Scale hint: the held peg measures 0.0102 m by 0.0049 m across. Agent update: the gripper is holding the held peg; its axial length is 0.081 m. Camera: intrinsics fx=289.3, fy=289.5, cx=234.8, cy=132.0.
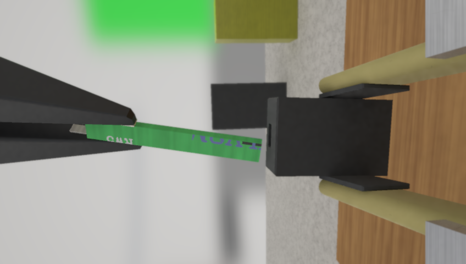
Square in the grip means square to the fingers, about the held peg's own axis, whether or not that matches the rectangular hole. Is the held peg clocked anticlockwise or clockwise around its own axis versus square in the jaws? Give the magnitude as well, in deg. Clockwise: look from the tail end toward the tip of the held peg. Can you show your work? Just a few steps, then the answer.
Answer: Across its tip, its midline runs from [258, 160] to [261, 140]
Square in the fingers, that would run from [259, 156] to [261, 144]
So it's rolled about 27° anticlockwise
So: 27° anticlockwise
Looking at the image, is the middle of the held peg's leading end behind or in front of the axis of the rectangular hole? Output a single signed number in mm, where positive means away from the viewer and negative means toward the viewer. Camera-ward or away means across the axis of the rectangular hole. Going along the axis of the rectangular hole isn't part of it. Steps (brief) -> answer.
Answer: Tip at [260, 150], rectangular hole at [269, 135]
Gap along the axis ≈ 4.1 mm
Pushed straight in, it lands at [269, 150]
Its miss has a component of 0.3 px away from the viewer
Scale that way ≈ 0.5 px/mm
Offset = 0.3 / 0.5 = 0.6 mm
So: 0.6
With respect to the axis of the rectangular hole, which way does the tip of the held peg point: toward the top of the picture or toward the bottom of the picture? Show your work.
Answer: Tip at [260, 150]
50 mm back along its center line: [152, 135]
If it were straight, that would be at [147, 150]
The difference has a component of 14.5 px toward the top of the picture
At about 2.23 px/mm, that's 14.5 / 2.23 = 6.5 mm
Its tail end leans asin(6.5 / 50) = 7° that way, so its tip points toward the bottom of the picture
So: down
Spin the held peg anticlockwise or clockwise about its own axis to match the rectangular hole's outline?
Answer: anticlockwise
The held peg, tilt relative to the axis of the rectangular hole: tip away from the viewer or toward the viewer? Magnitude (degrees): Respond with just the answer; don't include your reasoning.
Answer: 9° toward
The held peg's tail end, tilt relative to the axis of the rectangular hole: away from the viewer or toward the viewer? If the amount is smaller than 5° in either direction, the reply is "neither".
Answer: away
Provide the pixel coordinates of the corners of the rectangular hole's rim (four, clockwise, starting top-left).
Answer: [268, 123], [271, 124], [270, 147], [268, 146]
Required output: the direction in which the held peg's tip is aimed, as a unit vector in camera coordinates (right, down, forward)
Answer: [0.99, 0.14, -0.05]
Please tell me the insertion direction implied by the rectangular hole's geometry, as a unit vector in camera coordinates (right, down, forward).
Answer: [0.99, 0.01, 0.11]
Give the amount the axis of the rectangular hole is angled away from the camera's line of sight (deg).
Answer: 77
